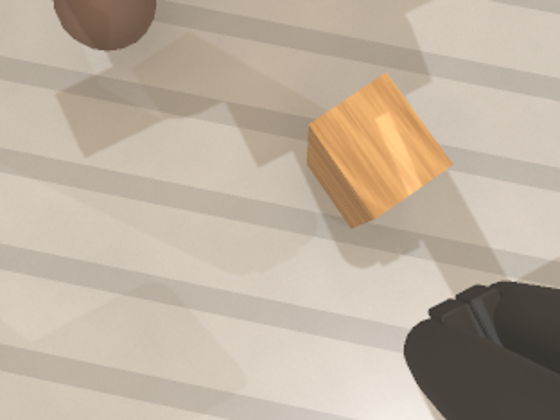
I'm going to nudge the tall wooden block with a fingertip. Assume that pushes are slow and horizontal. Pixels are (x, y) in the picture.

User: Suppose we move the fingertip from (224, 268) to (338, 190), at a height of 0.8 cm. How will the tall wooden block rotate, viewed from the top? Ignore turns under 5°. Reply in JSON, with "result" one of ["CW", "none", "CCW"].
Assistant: {"result": "none"}
